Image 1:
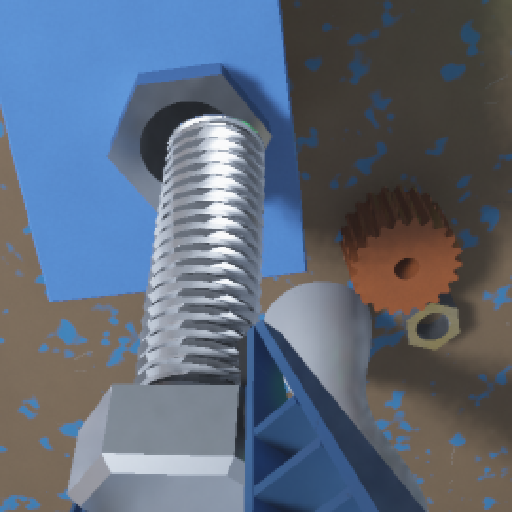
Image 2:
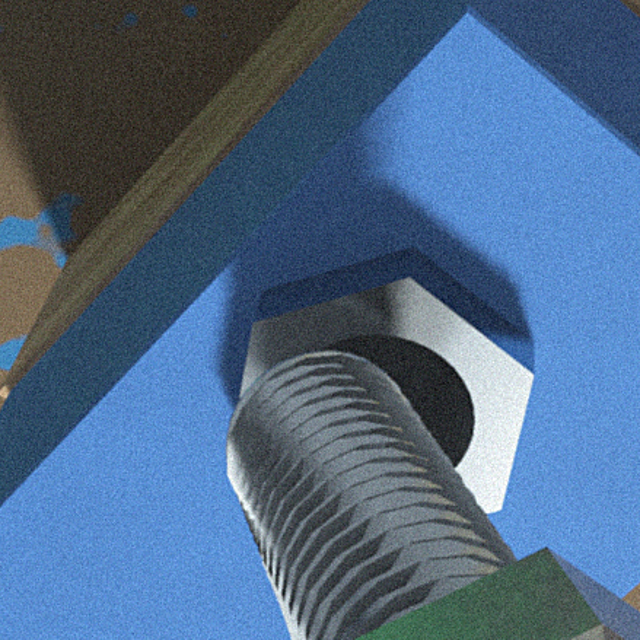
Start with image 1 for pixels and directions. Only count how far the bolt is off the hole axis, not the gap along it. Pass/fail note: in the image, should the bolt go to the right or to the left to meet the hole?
To the left
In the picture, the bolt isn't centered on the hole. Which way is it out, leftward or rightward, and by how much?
Rightward, 5.6 mm
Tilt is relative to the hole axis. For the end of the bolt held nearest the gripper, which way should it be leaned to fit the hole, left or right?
right
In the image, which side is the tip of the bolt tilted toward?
Right
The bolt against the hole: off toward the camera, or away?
toward the camera
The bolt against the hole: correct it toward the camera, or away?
away
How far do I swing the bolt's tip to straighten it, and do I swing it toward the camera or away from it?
20°, away from the camera
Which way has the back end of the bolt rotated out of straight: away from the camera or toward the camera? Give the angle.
Away from the camera, 20°
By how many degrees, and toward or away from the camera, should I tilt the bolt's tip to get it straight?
20 degrees, away from the camera.
